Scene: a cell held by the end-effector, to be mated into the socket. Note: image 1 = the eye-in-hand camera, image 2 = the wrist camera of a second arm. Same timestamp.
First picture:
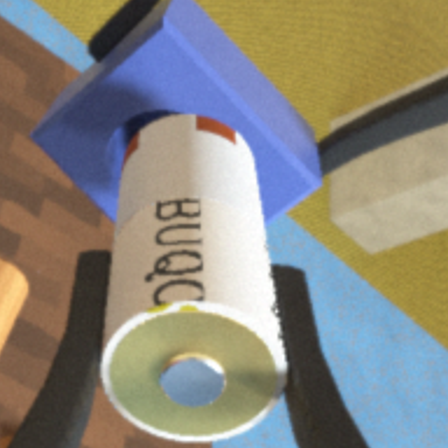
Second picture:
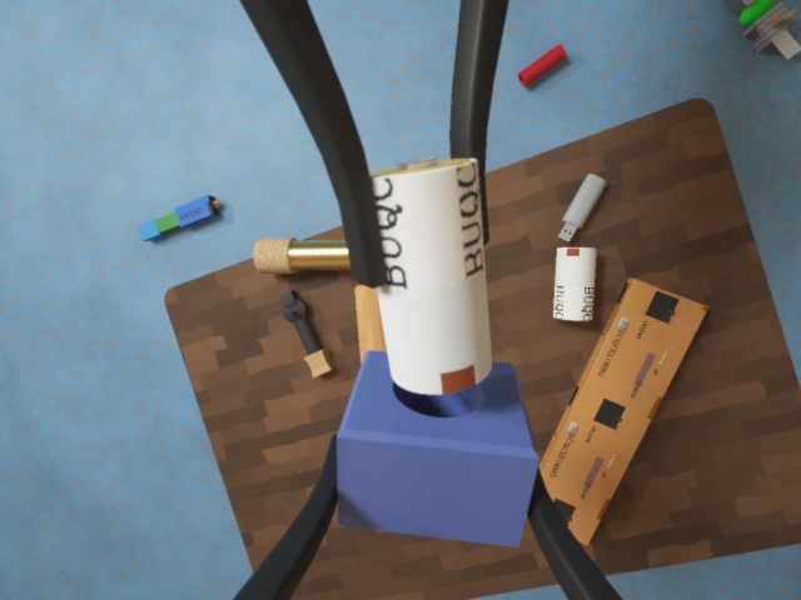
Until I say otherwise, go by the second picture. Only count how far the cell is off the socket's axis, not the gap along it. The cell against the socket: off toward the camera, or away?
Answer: toward the camera

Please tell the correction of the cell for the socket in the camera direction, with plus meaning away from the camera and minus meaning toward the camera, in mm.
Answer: +8.1 mm

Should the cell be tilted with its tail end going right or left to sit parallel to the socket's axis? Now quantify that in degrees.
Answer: Right, 11.0°

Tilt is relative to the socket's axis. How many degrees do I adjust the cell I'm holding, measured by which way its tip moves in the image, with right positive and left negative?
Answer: -11.0°
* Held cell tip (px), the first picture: (187, 170)
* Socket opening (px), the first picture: (164, 167)
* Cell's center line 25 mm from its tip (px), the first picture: (189, 255)
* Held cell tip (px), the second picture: (440, 366)
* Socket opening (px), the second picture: (438, 387)
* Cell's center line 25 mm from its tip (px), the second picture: (429, 275)
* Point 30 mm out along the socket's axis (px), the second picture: (448, 291)
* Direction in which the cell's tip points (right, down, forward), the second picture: [0.14, 0.92, 0.35]
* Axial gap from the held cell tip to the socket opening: 12.2 mm
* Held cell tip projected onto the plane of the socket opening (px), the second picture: (437, 405)
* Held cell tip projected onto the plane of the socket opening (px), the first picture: (193, 145)
